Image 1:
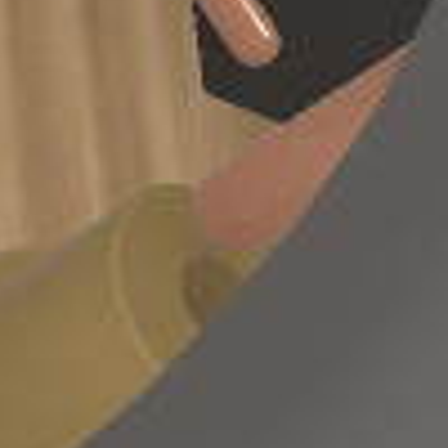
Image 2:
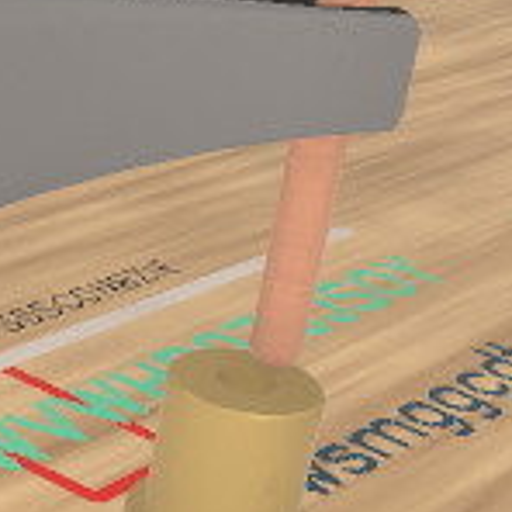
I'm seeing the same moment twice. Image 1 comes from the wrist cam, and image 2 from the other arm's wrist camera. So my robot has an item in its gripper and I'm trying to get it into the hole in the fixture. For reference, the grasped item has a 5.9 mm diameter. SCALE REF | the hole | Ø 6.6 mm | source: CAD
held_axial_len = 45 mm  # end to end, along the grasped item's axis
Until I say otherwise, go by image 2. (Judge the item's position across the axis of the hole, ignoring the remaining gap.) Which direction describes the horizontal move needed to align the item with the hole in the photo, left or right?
Left
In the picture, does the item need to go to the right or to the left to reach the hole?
It needs to go to the left.
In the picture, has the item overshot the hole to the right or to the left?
It has overshot to the right.
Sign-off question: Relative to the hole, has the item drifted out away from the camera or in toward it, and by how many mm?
Out away from the camera, 4.8 mm
